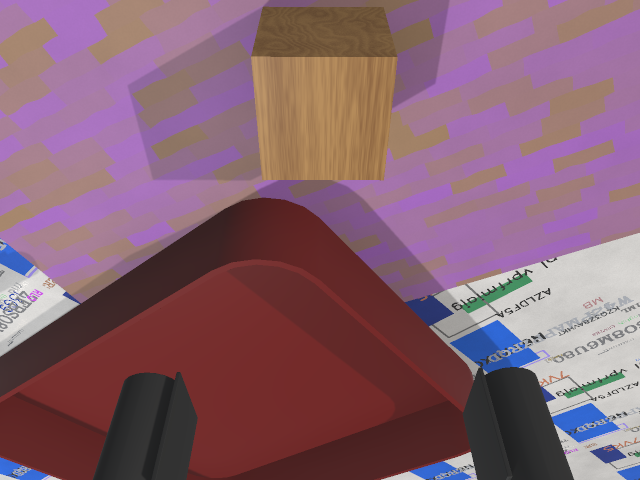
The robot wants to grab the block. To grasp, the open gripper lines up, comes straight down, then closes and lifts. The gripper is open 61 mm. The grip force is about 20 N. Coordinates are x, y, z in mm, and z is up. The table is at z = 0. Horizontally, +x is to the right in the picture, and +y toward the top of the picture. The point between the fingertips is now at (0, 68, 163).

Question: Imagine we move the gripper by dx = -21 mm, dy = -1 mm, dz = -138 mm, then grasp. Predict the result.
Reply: A finger hits the block on the way in.
